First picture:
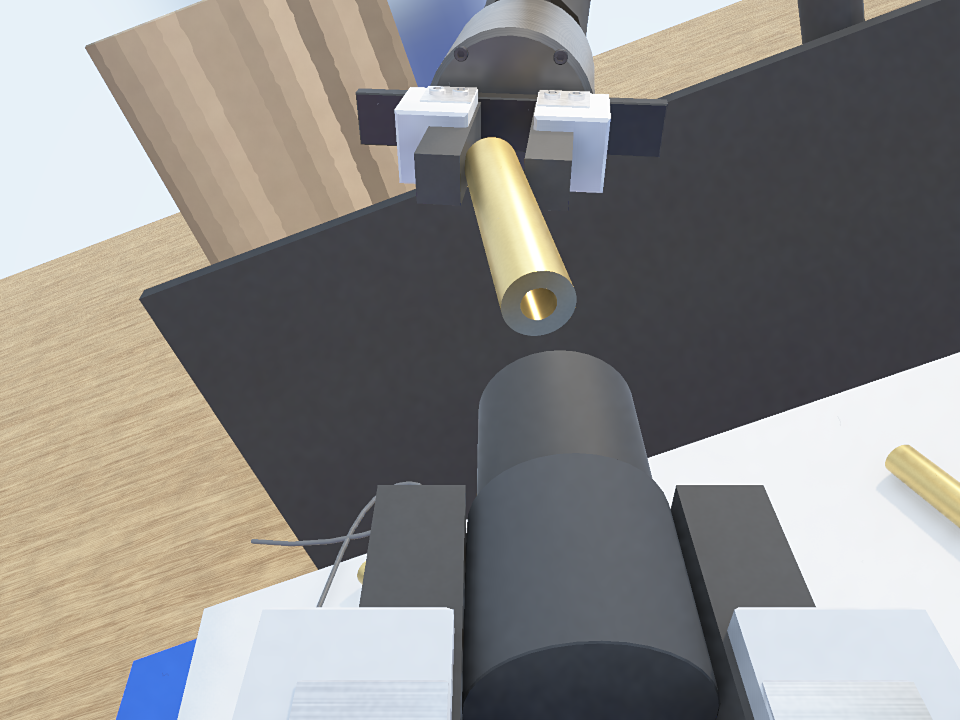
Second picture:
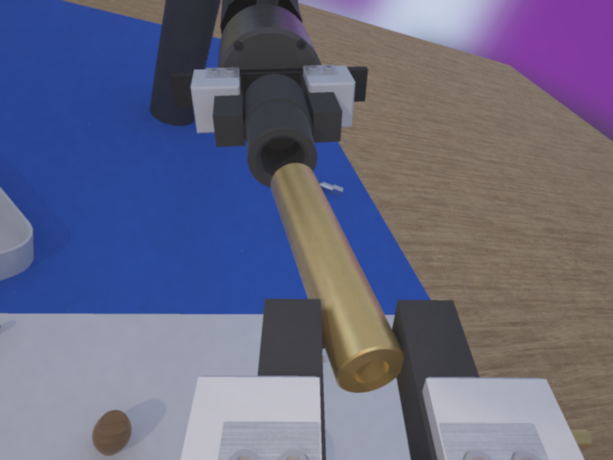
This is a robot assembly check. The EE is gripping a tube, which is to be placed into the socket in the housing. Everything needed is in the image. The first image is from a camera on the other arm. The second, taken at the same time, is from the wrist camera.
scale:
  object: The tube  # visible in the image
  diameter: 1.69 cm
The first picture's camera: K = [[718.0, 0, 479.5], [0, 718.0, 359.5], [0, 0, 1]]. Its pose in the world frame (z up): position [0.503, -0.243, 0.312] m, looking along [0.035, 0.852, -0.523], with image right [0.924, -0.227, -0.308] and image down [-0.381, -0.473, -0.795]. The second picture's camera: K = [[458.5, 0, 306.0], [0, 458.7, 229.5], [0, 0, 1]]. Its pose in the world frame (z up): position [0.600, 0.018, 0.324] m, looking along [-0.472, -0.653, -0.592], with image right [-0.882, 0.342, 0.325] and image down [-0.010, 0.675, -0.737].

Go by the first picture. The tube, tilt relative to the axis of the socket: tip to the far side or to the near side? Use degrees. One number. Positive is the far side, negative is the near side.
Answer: 1
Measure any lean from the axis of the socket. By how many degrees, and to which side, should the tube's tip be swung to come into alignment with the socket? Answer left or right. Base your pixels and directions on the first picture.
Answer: 7 degrees, left
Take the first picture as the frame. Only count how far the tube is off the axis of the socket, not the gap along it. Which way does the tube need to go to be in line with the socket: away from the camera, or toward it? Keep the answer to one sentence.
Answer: It needs to go away from the camera.
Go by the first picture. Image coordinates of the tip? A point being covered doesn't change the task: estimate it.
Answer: (538, 304)
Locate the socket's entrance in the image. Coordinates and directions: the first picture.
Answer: (555, 411)
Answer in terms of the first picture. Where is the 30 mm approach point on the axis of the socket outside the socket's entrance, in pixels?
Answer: (545, 325)
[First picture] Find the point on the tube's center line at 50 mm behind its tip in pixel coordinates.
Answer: (505, 208)
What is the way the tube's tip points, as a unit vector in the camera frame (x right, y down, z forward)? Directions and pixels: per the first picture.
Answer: [0.12, 0.59, -0.80]
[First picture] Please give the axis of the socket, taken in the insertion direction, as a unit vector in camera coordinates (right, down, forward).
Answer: [-0.01, 0.60, -0.80]
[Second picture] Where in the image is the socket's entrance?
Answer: (282, 160)
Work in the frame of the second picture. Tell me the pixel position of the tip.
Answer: (293, 183)
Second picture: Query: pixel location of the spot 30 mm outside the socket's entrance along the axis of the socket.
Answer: (288, 199)
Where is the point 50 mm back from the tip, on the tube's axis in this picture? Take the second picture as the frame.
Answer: (331, 274)
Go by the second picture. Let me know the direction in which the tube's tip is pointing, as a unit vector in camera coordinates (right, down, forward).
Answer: [-0.24, -0.60, 0.77]
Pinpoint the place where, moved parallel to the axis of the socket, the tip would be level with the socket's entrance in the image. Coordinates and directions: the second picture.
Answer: (287, 146)
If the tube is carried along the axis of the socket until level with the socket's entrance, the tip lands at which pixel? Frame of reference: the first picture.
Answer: (547, 385)
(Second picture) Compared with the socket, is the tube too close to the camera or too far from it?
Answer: Too close
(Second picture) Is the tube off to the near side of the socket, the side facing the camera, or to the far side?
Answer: near
